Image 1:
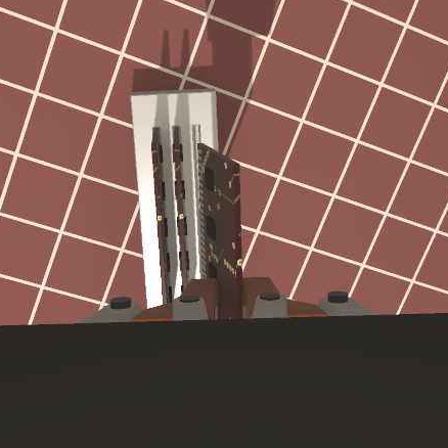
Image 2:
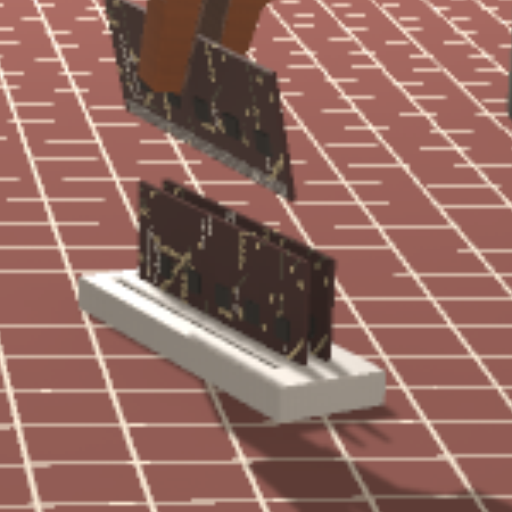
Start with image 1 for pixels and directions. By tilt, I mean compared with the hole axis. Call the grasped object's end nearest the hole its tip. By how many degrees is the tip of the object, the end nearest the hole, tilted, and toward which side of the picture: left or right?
14° to the left
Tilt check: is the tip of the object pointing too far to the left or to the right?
left
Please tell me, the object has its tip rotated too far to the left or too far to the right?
Too far to the left.
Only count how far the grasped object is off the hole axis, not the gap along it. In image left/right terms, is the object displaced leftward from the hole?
Yes
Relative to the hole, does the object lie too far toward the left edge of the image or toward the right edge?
It lies too far toward the left edge.
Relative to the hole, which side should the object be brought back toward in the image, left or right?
Right
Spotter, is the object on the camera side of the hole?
Yes
